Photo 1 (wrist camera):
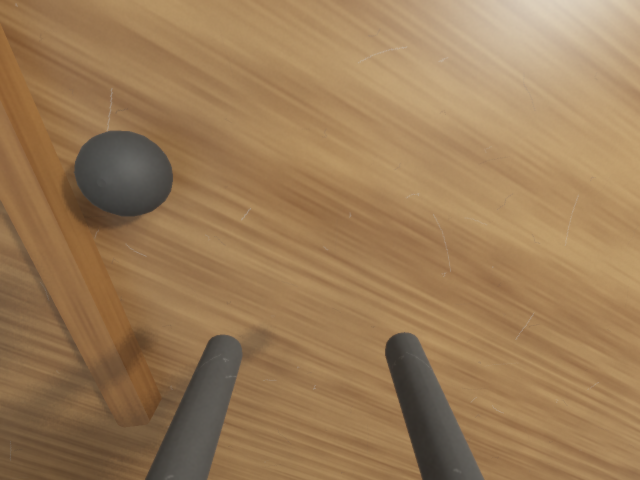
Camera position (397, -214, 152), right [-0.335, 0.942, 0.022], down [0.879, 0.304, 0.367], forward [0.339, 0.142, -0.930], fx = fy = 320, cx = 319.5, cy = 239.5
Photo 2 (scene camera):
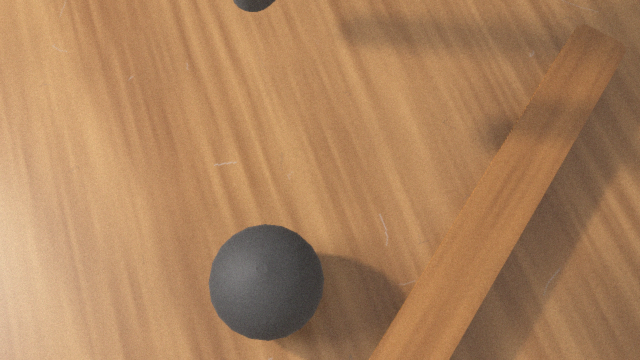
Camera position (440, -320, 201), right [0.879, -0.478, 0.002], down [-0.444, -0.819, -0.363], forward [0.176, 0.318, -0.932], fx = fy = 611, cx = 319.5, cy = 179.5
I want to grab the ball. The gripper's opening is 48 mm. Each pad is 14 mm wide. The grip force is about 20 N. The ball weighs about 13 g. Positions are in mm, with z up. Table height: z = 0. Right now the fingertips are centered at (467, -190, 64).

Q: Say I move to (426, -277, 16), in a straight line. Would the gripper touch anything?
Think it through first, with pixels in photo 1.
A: Path of the gripper's tip: (313, 347) to (138, 132)
Height above the table: 64 mm to 16 mm
After 69 mm, a finger hits the ball at (107, 189).
Answer: Yes.

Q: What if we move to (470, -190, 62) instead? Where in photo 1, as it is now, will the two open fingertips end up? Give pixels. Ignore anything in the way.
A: (241, 351) and (379, 349)
